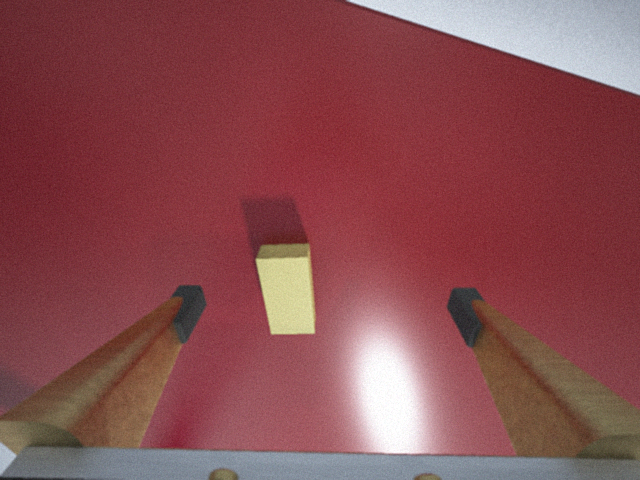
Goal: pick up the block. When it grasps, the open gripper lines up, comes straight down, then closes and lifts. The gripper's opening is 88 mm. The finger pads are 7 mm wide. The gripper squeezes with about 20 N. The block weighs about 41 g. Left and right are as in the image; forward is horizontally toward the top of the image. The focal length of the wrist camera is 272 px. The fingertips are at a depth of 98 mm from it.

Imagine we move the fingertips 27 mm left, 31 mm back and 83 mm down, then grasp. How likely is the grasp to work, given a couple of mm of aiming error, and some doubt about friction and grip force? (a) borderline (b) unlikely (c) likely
a

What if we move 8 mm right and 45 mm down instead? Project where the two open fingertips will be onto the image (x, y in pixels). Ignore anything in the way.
(255, 235) and (430, 236)

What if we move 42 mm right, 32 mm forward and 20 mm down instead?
(319, 193) and (564, 194)

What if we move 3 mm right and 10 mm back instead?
(218, 314) and (450, 317)

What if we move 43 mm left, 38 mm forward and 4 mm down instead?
(46, 192) and (330, 192)
